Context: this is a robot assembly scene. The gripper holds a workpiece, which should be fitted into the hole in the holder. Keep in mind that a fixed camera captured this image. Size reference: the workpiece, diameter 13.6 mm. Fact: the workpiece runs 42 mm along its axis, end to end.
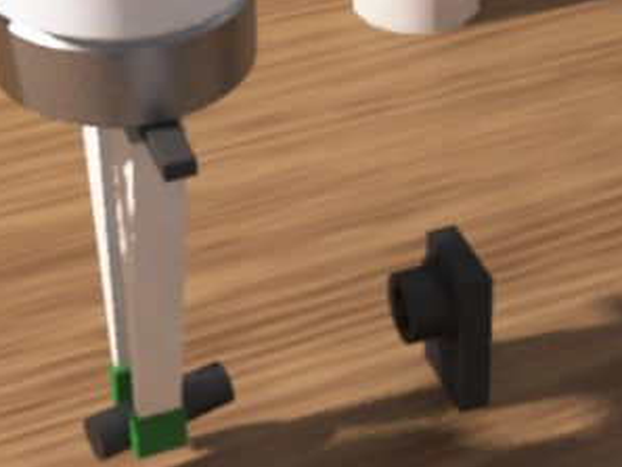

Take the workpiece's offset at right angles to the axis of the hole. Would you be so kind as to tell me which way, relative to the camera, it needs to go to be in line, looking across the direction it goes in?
Toward the camera

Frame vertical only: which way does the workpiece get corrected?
Toward the top

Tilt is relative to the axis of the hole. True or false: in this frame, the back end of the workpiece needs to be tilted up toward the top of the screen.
True

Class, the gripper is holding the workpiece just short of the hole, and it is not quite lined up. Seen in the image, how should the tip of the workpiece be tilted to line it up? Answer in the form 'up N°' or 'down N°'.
down 9°

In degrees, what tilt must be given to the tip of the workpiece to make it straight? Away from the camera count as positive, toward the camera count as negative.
-6°

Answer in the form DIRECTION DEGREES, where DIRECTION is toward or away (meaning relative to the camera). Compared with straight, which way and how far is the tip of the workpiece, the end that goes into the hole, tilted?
away 6
